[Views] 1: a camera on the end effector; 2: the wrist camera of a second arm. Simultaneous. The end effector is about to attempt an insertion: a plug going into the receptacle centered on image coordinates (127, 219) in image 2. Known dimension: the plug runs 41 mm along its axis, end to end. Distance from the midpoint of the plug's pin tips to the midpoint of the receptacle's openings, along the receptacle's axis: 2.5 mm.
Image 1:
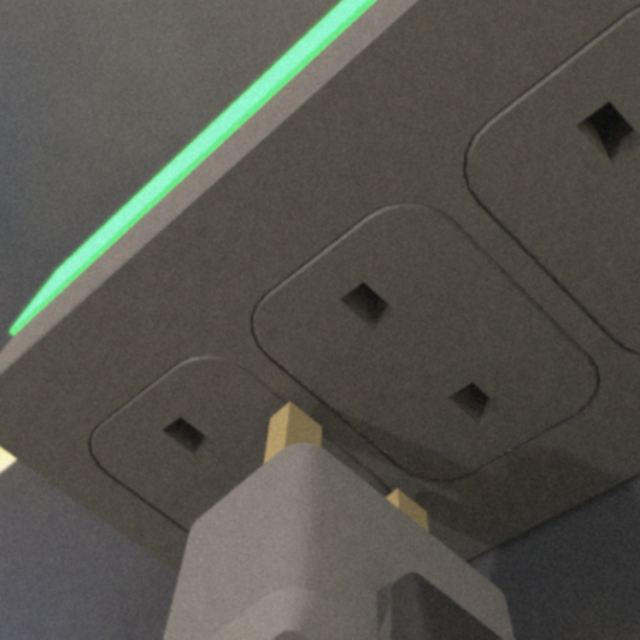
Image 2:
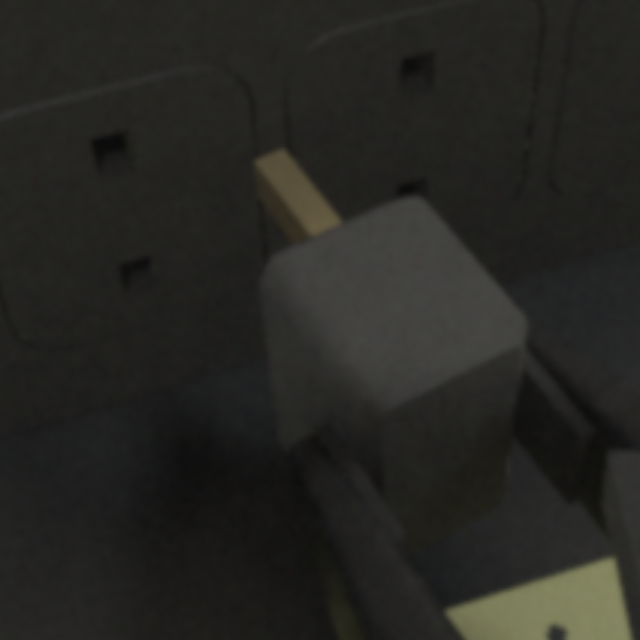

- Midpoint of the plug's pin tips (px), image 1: (350, 463)
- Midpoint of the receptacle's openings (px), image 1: (240, 477)
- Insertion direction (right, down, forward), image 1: [0.10, -0.46, 0.88]
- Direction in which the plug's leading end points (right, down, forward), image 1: [-0.01, -0.35, 0.94]
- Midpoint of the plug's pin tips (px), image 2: (275, 230)
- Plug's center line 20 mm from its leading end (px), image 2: (354, 336)
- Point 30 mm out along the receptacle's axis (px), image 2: (198, 408)
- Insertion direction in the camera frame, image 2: [-0.37, -0.72, 0.59]
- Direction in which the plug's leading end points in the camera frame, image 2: [-0.52, -0.66, 0.55]
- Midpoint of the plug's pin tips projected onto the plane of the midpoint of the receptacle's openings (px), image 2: (269, 217)
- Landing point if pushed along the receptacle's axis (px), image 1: (352, 450)
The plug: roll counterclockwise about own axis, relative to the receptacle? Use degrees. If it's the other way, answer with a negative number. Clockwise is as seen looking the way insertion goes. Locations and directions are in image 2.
+1
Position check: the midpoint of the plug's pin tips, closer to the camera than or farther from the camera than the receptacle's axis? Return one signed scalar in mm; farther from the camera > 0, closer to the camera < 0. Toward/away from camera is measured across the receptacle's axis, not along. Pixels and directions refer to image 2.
+9.7
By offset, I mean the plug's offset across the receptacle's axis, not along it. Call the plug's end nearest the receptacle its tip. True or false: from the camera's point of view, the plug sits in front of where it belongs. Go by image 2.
False
